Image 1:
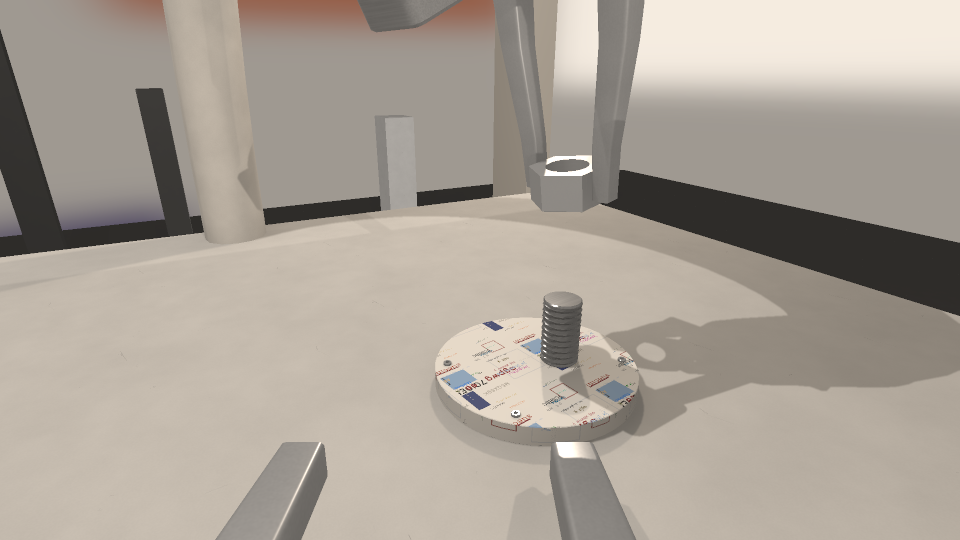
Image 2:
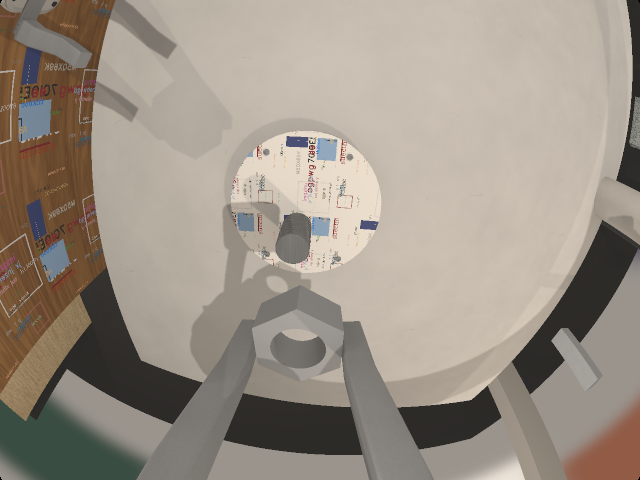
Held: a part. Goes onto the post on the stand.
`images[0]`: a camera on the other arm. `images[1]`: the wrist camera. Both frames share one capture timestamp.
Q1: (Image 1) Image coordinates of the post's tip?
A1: (563, 298)

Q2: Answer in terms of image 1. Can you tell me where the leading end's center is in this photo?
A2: (568, 199)

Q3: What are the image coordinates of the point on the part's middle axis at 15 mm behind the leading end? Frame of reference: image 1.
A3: (567, 174)

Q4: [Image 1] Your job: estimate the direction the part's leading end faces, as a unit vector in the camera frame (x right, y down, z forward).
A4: [0.11, 0.88, 0.45]

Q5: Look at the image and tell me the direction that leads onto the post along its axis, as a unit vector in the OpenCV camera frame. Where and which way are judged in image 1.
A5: [0.00, 0.93, 0.36]

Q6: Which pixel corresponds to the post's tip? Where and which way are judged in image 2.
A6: (292, 250)

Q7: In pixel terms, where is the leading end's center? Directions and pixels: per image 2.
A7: (300, 322)

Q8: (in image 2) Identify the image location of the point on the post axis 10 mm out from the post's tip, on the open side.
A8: (290, 257)

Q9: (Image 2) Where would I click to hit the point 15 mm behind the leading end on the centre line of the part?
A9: (298, 342)

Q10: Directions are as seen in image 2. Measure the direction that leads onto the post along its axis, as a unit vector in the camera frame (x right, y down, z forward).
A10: [0.00, -0.45, 0.89]

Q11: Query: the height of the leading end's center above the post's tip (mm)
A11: 56.3 mm

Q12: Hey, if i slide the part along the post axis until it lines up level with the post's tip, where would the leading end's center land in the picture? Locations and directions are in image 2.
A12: (306, 263)

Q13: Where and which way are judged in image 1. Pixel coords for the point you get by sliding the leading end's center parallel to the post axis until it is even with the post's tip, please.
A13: (562, 289)

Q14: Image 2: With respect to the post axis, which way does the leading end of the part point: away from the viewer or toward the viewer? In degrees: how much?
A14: away, 9°

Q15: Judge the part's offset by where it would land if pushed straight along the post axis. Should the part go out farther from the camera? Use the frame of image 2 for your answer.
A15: No

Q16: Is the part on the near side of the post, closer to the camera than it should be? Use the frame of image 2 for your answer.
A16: No
